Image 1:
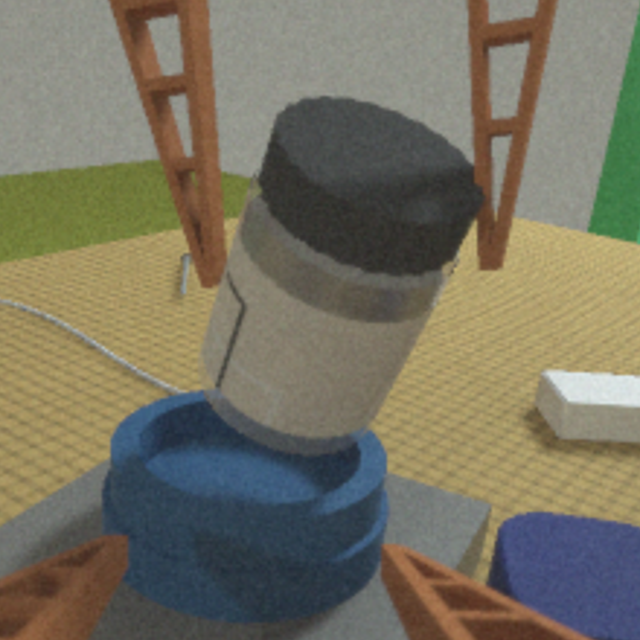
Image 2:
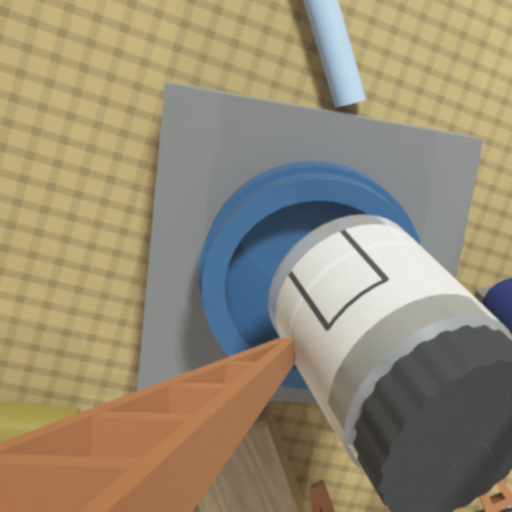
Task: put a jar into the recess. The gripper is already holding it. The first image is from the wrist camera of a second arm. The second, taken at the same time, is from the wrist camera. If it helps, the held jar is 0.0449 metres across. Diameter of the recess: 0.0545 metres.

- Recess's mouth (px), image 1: [250, 445]
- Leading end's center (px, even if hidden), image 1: [286, 387]
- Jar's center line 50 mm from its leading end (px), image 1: [355, 218]
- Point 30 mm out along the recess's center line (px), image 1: [258, 330]
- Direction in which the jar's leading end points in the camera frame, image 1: [-0.29, 0.67, 0.68]
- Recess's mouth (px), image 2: [319, 288]
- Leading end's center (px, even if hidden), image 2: [344, 283]
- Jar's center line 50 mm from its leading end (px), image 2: [435, 397]
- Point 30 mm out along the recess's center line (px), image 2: [327, 325]
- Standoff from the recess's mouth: 0.0143 m
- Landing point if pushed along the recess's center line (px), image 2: [339, 268]
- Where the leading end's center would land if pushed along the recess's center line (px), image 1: [281, 440]

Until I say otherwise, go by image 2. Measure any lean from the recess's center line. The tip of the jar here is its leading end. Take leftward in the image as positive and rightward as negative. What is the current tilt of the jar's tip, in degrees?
13°

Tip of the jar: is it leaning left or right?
Left.

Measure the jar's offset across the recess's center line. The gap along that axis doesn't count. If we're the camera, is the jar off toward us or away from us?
toward us

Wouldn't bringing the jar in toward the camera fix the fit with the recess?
No

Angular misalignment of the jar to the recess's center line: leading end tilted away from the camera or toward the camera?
Toward

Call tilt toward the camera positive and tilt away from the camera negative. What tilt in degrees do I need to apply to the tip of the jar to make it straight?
-19°

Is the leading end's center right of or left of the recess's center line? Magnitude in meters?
Right, 0.0074 m

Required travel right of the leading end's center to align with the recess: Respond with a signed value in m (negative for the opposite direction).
-0.0074

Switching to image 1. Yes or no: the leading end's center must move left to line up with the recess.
Yes

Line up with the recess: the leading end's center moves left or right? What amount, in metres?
Left, 0.0076 m
